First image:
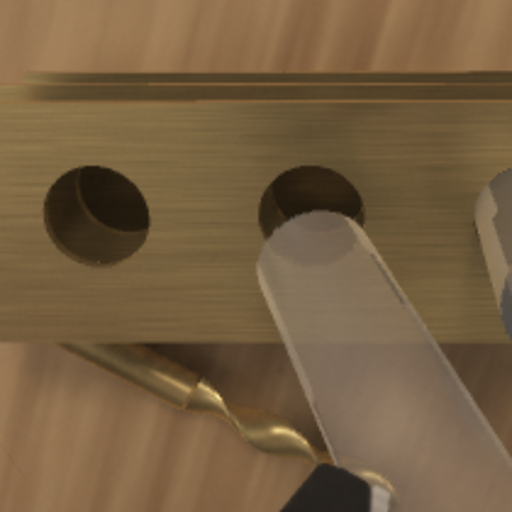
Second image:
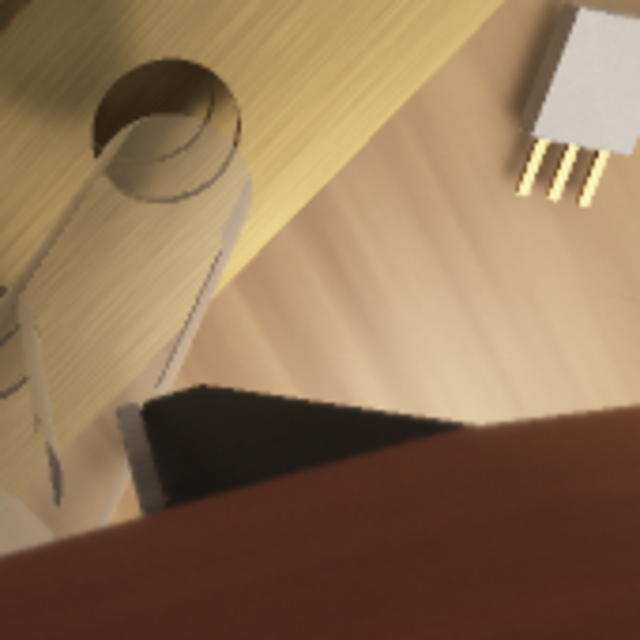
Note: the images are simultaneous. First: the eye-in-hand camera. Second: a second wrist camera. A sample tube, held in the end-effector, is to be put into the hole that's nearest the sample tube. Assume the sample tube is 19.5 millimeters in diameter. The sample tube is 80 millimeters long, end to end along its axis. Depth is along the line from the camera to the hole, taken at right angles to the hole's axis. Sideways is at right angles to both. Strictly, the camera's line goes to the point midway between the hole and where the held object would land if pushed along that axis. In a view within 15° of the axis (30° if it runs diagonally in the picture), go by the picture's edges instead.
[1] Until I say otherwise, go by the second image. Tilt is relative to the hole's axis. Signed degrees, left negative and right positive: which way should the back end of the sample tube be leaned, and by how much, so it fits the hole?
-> +22°
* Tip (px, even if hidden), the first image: (313, 260)
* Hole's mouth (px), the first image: (311, 217)
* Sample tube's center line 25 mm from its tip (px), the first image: (357, 343)
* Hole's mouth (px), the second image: (165, 132)
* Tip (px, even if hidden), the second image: (174, 186)
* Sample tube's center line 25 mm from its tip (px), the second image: (123, 276)
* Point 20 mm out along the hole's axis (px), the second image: (188, 174)
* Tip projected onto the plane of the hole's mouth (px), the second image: (150, 139)
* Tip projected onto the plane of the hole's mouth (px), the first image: (322, 221)
